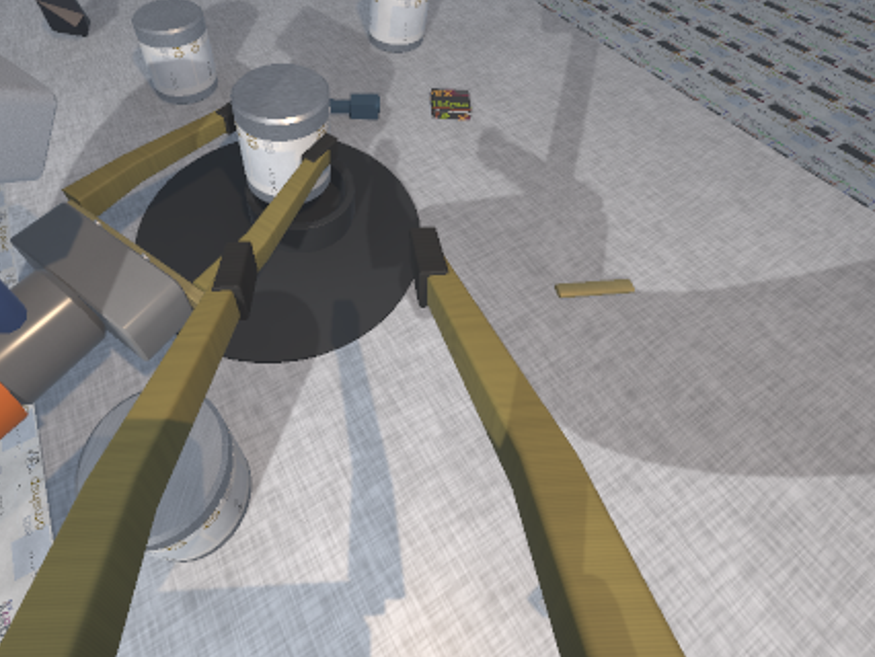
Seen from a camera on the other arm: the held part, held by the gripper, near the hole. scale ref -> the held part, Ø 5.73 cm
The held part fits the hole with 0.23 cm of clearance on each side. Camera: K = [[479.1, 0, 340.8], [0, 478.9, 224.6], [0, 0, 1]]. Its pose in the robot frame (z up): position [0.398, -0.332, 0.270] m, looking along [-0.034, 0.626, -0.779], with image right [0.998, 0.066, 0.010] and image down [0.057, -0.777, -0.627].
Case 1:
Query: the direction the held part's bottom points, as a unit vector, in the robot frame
[0.00, 0.00, -1.00]

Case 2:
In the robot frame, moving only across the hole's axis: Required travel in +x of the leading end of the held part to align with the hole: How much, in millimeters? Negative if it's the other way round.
8.1

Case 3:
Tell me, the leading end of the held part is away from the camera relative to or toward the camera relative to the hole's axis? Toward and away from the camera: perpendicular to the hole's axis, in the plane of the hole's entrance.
Away

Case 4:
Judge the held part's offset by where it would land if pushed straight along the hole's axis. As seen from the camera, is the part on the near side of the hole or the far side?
far

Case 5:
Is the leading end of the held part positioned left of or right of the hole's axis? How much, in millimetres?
Left, 6.9 mm

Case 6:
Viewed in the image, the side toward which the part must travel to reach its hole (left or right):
Right
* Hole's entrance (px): (300, 186)
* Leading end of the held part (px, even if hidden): (289, 176)
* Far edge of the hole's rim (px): (297, 155)
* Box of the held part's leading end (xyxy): [250, 150, 327, 205]
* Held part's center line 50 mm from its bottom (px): (283, 118)
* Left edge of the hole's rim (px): (255, 190)
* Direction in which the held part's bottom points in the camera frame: [-0.01, 0.63, 0.78]
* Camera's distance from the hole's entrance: 33.2 cm
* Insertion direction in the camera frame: [-0.01, 0.63, 0.78]
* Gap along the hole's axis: 3.6 mm
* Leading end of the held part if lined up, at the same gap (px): (300, 182)
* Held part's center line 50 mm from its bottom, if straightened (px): (283, 118)
